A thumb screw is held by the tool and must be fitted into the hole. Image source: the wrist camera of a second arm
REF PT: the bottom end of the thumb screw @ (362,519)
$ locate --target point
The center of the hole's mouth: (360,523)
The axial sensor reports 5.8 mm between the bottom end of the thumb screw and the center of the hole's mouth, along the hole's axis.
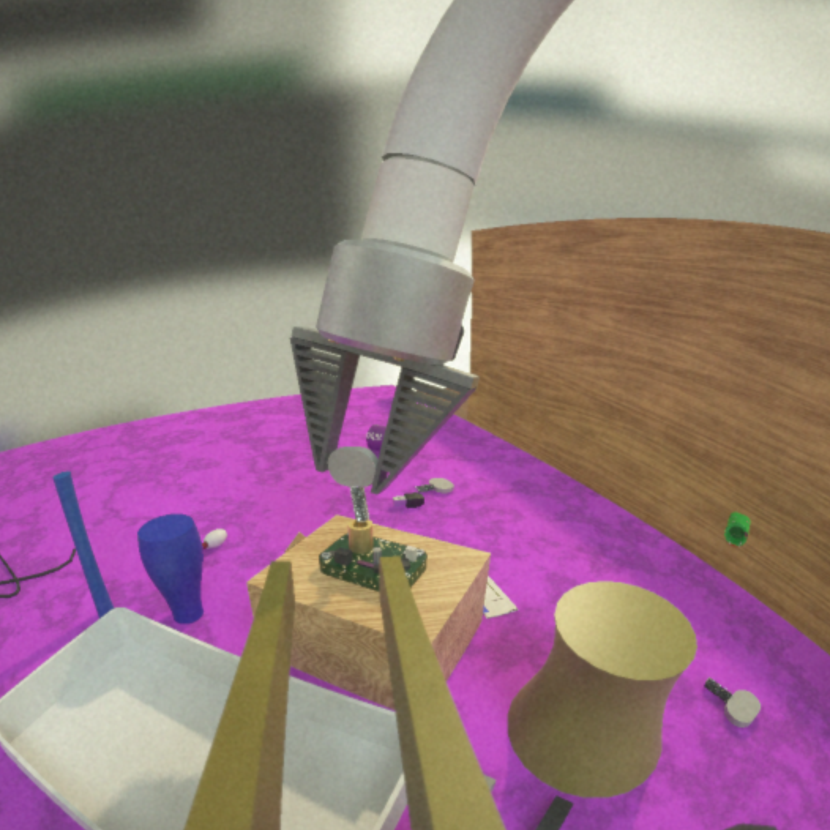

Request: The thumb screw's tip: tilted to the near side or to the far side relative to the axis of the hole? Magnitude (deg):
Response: 3° to the near side

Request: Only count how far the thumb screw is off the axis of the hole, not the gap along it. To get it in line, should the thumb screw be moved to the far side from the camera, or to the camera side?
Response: To the far side from the camera, 5.4 mm.

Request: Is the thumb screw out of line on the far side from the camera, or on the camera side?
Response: On the camera side, 5.4 mm.

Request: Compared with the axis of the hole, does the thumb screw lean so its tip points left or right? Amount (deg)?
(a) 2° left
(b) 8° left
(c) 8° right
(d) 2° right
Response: c

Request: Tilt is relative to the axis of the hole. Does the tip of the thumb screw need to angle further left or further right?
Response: Further left
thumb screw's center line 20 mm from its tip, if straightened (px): (361,486)
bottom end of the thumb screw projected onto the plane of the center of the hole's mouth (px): (362,528)
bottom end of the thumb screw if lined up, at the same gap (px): (359,514)
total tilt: 8°
